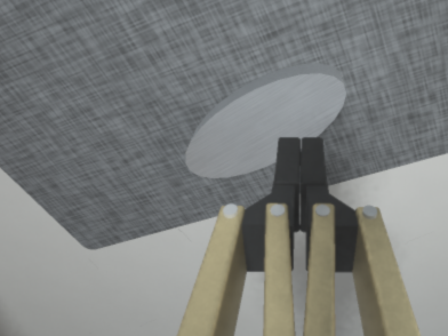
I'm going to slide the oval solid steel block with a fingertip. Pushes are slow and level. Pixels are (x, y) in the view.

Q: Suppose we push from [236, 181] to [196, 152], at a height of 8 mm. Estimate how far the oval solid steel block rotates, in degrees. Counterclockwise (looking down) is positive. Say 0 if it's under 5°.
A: -26
